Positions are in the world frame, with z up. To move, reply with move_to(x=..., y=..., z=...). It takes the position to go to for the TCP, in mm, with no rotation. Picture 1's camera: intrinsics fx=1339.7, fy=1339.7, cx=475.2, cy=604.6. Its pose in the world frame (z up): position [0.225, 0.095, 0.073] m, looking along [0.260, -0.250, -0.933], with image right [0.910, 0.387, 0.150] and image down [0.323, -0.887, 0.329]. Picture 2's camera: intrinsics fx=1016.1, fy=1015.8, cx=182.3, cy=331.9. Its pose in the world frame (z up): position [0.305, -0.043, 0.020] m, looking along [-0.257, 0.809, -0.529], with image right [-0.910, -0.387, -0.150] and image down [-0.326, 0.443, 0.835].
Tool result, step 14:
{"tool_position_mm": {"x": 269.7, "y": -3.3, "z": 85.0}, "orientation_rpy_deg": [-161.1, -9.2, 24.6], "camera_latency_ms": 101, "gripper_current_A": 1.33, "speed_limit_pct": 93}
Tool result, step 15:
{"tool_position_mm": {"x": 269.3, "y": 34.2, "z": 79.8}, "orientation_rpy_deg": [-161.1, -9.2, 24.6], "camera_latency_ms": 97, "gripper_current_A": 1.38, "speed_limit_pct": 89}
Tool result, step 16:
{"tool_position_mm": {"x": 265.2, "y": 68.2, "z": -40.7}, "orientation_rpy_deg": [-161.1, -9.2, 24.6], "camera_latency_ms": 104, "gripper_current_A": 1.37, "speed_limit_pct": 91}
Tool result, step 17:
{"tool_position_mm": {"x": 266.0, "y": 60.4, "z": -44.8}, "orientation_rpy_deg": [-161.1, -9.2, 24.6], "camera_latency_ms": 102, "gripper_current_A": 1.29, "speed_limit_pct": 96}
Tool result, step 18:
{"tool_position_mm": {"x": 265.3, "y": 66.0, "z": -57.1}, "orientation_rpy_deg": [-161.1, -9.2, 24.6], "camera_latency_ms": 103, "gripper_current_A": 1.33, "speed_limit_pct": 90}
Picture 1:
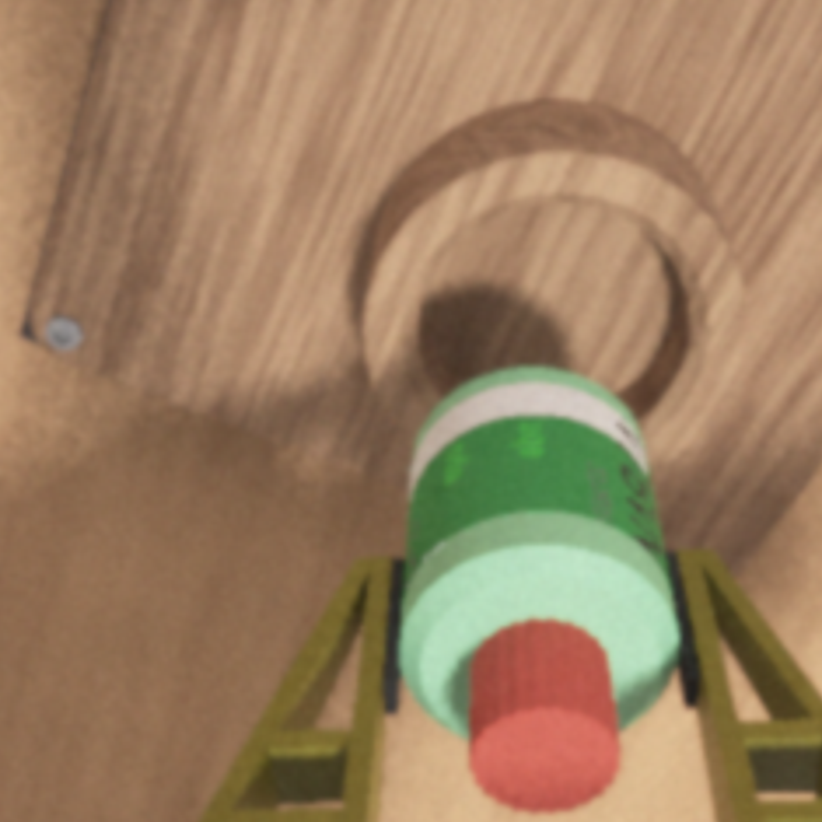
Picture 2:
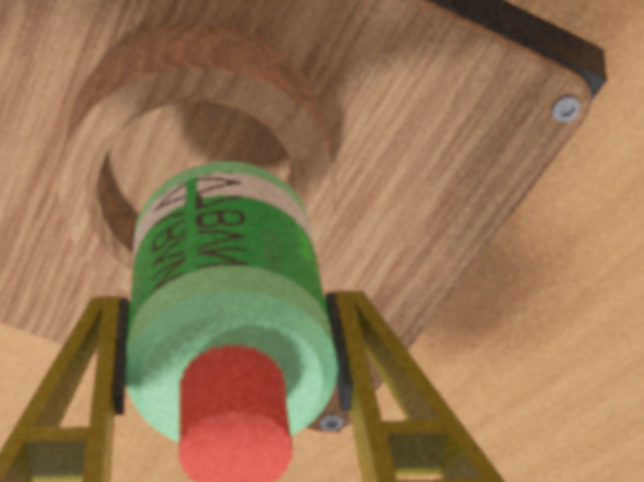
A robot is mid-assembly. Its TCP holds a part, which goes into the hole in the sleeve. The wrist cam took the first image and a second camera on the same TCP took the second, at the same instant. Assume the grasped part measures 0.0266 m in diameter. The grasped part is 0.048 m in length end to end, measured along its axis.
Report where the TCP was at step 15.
{"x": 269.3, "y": 34.2, "z": 79.8}
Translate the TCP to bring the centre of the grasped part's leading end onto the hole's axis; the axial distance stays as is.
move_to(x=266.5, y=71.9, z=-54.8)
